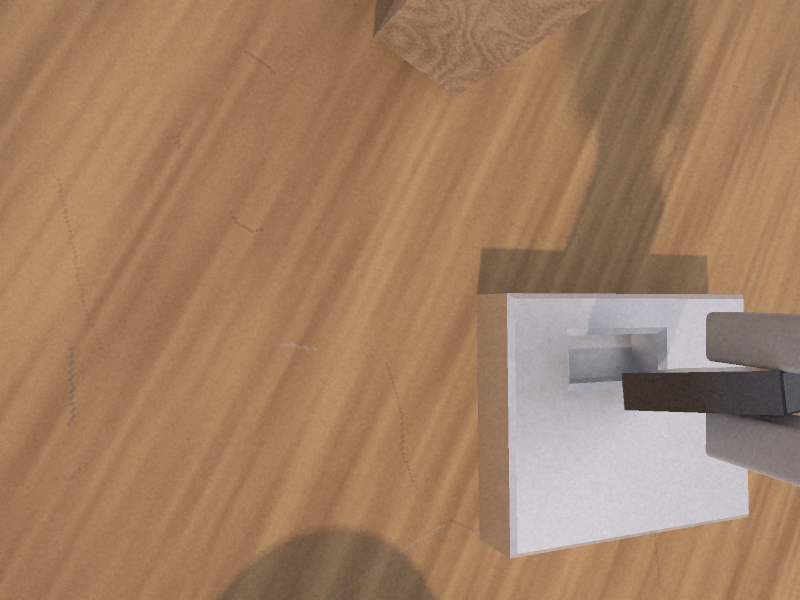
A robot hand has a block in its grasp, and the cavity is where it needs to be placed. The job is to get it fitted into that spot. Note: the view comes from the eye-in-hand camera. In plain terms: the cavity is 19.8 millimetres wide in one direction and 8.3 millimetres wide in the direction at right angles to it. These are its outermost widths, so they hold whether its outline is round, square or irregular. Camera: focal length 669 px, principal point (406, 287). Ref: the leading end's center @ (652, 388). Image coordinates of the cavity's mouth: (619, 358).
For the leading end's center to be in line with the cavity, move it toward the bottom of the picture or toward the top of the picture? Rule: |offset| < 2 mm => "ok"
Up

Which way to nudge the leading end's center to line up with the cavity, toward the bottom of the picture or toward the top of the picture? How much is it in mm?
4 mm up

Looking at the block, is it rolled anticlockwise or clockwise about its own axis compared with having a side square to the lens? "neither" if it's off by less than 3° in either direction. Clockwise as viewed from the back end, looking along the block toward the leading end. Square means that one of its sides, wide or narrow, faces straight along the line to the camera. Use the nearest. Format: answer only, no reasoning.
Anticlockwise

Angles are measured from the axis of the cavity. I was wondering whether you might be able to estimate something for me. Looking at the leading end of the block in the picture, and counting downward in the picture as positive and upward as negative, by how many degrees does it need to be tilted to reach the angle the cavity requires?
-7°

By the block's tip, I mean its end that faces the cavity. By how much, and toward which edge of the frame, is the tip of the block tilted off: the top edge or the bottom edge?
7° toward the bottom edge

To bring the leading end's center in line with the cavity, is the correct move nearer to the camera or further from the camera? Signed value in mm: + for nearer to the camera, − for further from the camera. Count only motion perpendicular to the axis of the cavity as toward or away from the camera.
1

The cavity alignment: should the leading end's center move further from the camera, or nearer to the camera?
Nearer

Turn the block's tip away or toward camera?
away

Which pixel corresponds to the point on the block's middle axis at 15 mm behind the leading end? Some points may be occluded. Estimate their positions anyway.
(743, 388)

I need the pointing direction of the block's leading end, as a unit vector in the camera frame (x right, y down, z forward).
[-0.62, 0.11, 0.78]

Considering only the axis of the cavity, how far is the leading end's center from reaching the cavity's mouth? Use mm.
7 mm

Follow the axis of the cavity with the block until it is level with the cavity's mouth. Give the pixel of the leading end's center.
(621, 383)

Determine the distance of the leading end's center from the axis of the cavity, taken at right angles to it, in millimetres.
5

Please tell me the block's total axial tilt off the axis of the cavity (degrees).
16
